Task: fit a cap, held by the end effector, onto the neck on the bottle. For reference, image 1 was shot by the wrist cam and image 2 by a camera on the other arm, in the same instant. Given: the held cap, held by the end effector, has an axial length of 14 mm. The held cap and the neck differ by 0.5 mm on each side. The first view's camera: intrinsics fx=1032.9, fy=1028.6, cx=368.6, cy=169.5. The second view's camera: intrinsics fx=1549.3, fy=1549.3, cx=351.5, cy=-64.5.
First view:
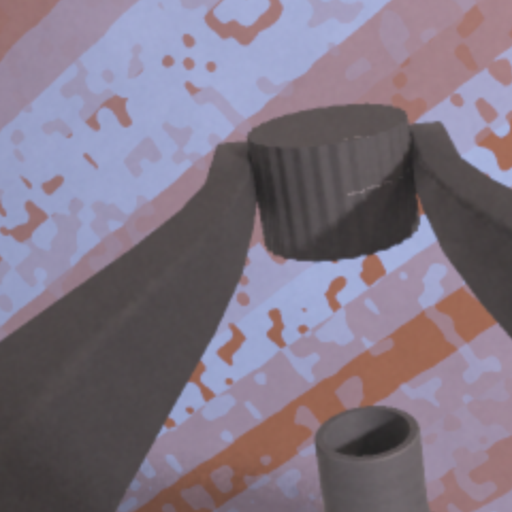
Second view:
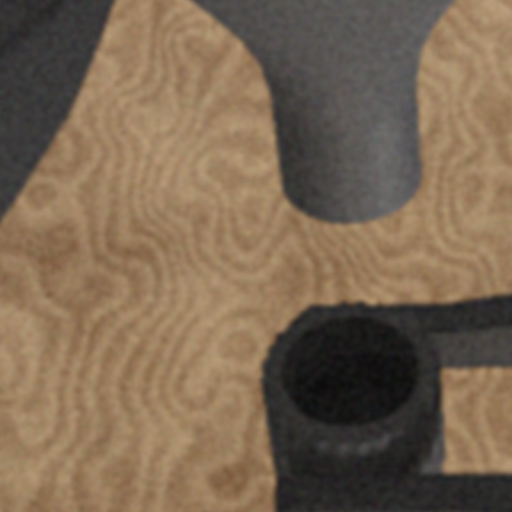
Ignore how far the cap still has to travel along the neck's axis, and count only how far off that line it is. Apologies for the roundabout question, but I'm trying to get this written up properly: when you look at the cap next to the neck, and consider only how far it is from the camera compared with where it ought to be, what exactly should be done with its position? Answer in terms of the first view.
Move it closer to the camera
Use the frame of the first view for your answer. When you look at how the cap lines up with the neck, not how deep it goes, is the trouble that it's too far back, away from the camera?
Yes
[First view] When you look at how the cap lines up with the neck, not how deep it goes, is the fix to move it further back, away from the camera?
No
